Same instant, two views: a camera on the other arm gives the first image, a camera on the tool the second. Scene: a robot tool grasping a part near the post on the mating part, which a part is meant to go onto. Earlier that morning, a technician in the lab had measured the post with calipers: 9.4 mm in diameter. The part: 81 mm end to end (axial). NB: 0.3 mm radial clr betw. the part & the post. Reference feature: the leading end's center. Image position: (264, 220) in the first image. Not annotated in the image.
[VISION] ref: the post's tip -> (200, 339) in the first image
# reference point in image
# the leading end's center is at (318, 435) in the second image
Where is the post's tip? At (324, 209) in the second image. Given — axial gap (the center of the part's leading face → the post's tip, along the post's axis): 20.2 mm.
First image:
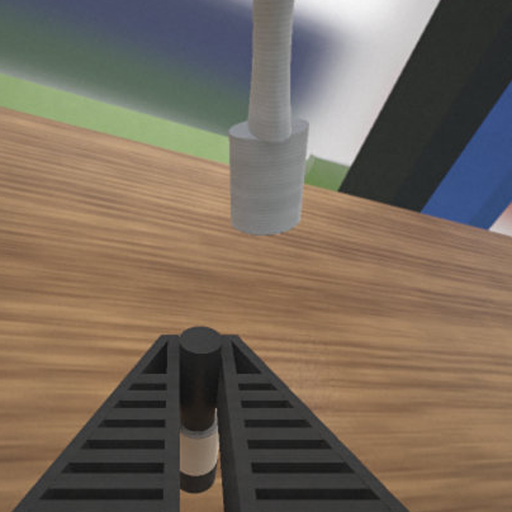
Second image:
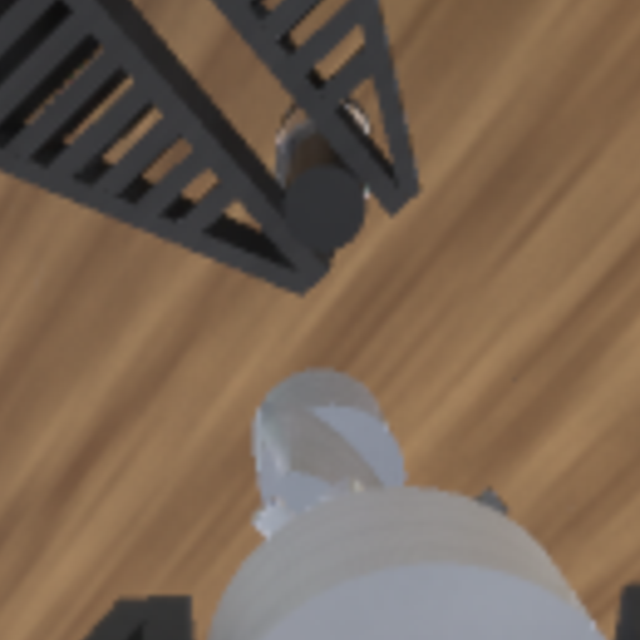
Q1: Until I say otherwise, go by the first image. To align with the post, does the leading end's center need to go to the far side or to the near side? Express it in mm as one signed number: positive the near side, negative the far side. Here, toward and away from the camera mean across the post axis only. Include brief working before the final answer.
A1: Leading end at (264, 220), post at (200, 339)
Gap along the axis ≈ 20.2 mm
Pushed straight on, it lands at (252, 301)
Its miss has a component of 42.1 px to the far side
Scale that way ≈ 2.59 px/mm
Offset = 42.1 / 2.59 = 16.3 mm
=> 16.3

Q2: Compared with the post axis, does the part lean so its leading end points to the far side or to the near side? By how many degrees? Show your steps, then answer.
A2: If it were straight, the part would be seen about 67° from end-on
It's seen about 66° from end-on
Its back end leans 67 - 66 = 1° to the near side, so its leading end points to the far side
=> far side, 1°

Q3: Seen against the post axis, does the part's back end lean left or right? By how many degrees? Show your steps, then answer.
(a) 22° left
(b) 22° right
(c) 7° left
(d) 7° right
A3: Leading end at (264, 220)
30 mm back along its center line: (271, 36)
If it were straight, that would be at (293, 34)
The difference has a component of 21.8 px left
At about 6.47 px/mm, that's 21.8 / 6.47 = 3.4 mm
Its back end leans asin(3.4 / 30) = 7° that way, so its leading end points right
=> c
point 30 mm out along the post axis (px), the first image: (208, 199)
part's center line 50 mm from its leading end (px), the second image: (368, 592)
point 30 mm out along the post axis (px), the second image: (323, 269)
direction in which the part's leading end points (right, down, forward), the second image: [-0.05, -0.38, 0.92]
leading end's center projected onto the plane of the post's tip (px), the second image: (319, 380)
